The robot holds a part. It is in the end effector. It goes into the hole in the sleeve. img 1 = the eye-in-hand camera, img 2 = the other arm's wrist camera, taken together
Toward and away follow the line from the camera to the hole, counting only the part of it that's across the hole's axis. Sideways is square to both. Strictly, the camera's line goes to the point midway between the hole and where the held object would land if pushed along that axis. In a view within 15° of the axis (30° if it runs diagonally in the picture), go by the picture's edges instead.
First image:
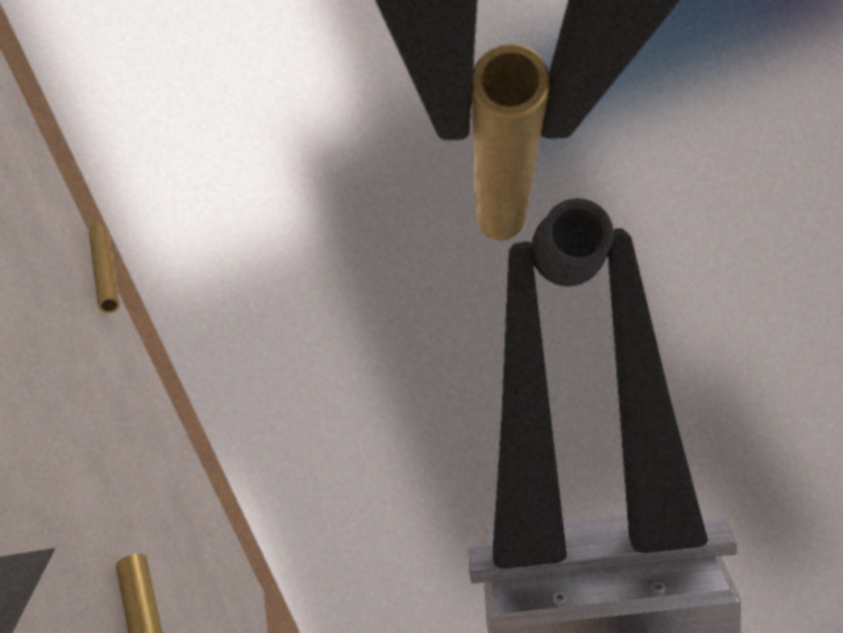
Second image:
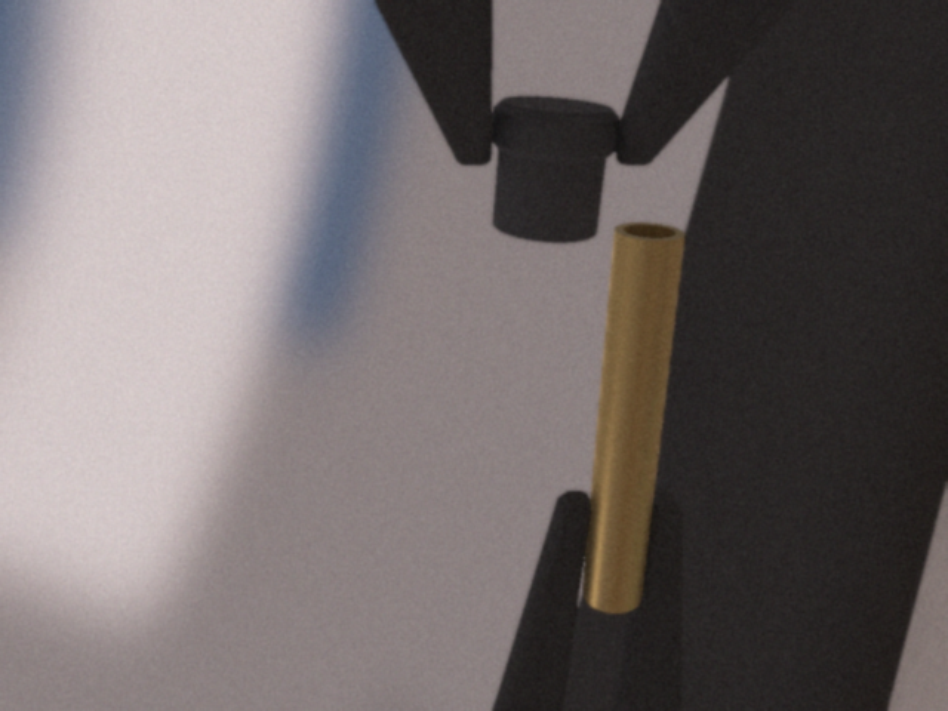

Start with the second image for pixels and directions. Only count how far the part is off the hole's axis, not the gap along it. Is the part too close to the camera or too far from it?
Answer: Too far
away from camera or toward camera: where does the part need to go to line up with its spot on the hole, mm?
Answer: toward camera, 10 mm
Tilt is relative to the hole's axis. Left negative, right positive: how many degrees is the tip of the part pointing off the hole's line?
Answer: -2°
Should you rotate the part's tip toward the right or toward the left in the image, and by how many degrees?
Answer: Toward the right, 2°
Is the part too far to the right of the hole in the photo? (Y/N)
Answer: Y
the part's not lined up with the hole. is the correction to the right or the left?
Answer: to the left
